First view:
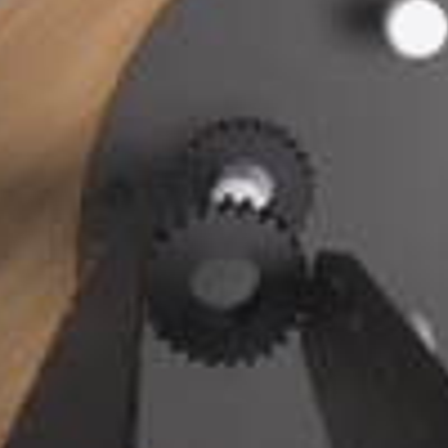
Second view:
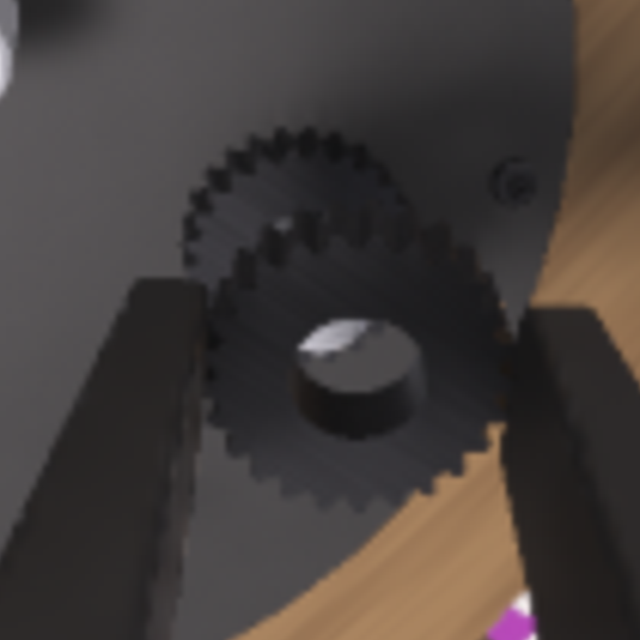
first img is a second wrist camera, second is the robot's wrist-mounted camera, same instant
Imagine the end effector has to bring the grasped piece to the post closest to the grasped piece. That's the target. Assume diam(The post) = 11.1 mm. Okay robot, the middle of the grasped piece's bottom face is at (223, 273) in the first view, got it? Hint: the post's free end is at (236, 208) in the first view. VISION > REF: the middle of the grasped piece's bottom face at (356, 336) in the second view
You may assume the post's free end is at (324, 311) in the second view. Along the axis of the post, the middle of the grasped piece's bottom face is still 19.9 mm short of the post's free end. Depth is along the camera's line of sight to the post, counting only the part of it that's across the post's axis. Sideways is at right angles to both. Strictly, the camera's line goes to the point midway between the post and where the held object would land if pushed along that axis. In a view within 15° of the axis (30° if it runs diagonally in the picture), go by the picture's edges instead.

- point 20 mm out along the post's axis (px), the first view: (224, 236)
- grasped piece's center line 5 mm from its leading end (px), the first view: (224, 282)
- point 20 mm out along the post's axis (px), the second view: (358, 396)
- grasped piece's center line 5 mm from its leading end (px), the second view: (357, 359)
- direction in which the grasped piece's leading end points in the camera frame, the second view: [0.03, -0.33, 0.94]
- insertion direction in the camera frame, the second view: [-0.13, -0.33, 0.93]
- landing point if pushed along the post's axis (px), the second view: (322, 256)
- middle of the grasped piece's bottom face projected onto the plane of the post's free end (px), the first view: (234, 242)
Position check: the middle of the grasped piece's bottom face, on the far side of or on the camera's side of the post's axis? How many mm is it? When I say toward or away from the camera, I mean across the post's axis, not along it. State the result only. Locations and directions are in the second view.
camera's side, 6.3 mm
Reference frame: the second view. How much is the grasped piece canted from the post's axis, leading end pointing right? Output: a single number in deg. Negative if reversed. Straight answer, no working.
9
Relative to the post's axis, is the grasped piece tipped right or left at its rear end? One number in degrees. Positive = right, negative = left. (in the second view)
-9
